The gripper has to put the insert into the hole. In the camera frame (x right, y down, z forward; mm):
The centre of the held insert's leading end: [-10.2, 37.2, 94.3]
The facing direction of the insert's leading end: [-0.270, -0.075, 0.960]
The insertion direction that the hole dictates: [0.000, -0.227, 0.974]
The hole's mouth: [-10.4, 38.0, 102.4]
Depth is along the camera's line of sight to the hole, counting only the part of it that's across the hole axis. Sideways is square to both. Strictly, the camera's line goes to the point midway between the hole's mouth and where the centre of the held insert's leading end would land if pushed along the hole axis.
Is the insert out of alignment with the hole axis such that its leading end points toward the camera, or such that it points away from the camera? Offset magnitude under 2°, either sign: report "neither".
Away
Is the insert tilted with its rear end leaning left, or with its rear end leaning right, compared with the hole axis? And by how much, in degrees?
14° right
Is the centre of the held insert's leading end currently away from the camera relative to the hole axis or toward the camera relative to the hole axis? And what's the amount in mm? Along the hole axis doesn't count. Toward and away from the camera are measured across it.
2.7 mm toward
